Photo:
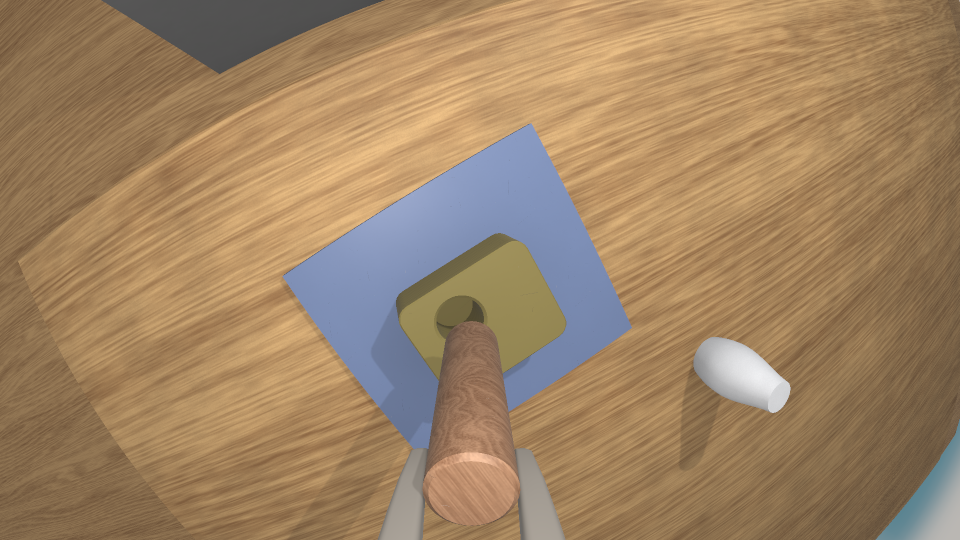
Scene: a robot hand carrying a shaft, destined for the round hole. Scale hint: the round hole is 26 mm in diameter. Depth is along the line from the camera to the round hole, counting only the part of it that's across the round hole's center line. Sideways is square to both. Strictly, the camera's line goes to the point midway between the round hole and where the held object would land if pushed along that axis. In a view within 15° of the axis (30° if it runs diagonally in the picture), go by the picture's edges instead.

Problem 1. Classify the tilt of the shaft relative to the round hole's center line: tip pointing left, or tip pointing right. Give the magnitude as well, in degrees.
right, 10°
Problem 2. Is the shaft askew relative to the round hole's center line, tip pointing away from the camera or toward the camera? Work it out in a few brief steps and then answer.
Tip at (471, 345)
50 mm back along its center line: (471, 391)
If it were straight, that would be at (499, 392)
The difference has a component of 13.2 px toward the camera
At about 2.26 px/mm, that's 13.2 / 2.26 = 5.8 mm
Its tail end leans asin(5.8 / 50) = 7° that way, so its tip points away from the camera
Answer: away
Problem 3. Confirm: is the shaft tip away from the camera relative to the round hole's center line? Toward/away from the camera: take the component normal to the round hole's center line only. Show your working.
Tip at (471, 345), round hole at (460, 321)
Gap along the axis ≈ 27.2 mm
Pushed straight in, it lands at (460, 326)
Its miss has a component of 4.4 px away from the camera
Scale that way ≈ 1.74 px/mm
Offset = 4.4 / 1.74 = 2.5 mm
Answer: yes
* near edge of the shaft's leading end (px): (460, 325)
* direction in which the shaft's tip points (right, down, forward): [-0.03, -0.19, 0.98]
